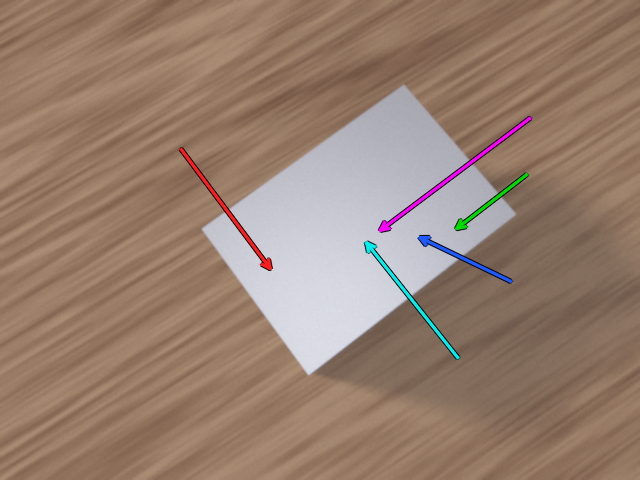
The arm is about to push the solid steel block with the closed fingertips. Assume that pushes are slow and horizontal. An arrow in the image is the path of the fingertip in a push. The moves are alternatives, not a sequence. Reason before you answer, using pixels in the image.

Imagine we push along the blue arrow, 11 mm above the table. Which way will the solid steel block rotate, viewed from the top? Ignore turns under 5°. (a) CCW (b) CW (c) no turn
Center of mass: (354, 241)
Path: (510, 281) to (420, 237)
Looking along the push, its line passes 15 mm right of the center of mass.
Pushing on the right turns it counterclockwise.
Answer: a

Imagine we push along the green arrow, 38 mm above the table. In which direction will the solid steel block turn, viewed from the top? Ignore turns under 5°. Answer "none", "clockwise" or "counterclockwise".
Center of mass: (354, 241)
Path: (526, 174) to (456, 228)
Looking along the push, its line passes 18 mm left of the center of mass.
Pushing on the left turns it clockwise.
Answer: clockwise
